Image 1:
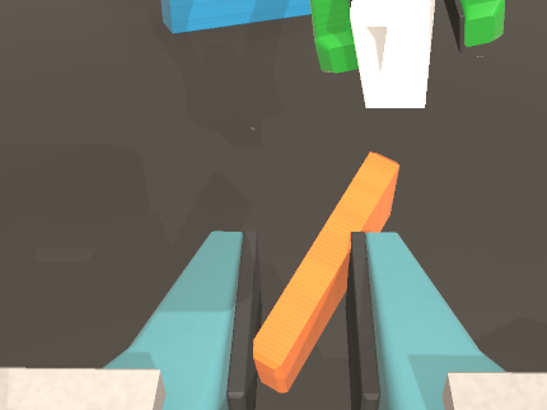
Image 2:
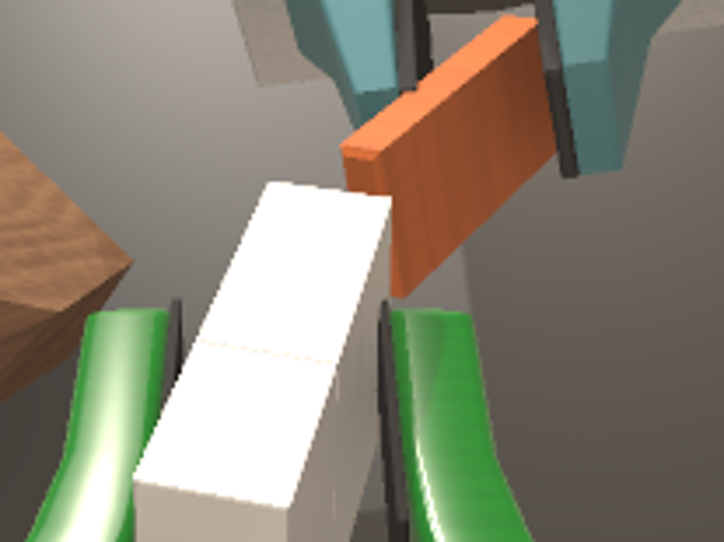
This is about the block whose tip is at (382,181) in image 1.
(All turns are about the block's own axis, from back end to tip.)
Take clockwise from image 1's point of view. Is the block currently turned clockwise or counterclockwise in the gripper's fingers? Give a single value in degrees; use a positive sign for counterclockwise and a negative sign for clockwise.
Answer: 2
